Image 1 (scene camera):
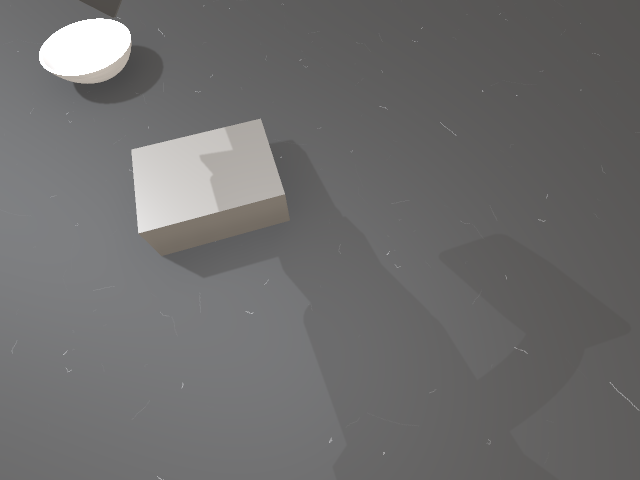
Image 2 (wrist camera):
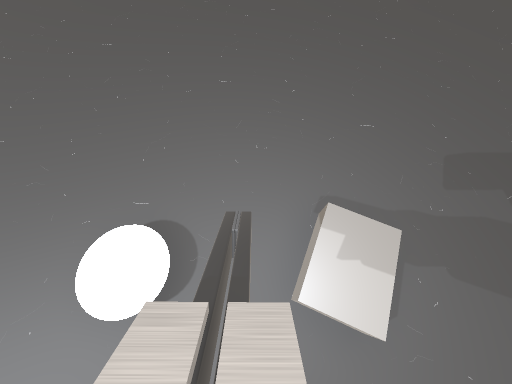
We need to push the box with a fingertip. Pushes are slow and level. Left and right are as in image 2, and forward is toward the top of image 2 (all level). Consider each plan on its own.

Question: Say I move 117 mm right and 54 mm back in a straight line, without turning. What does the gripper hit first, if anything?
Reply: Nothing

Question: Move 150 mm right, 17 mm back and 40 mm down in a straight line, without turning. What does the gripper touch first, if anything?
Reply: Nothing

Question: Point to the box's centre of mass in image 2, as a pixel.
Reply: [345, 265]
